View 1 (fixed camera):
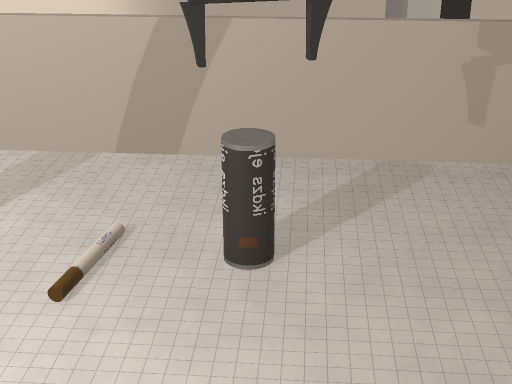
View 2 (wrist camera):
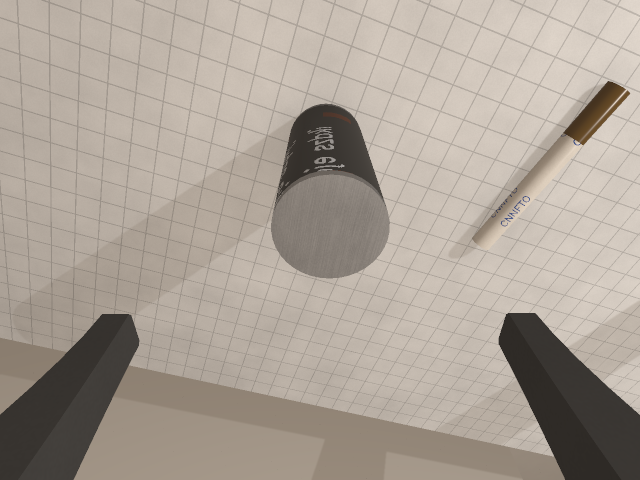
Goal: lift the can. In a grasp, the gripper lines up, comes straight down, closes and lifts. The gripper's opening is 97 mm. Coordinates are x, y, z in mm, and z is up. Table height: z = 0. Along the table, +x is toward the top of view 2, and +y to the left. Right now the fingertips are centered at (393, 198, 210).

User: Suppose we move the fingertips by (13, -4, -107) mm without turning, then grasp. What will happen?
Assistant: It slips out as the fingers close.

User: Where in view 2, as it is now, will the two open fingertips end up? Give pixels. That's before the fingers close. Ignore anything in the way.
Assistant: (225, 151) and (427, 151)

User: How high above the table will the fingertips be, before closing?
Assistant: 103 mm

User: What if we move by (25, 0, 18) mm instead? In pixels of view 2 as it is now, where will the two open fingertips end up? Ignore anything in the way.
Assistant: (65, 296) and (571, 294)

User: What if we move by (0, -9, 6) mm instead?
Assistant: (163, 344) and (547, 342)

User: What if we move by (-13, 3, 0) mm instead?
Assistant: (134, 361) and (479, 360)

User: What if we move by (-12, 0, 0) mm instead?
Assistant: (145, 359) and (492, 358)
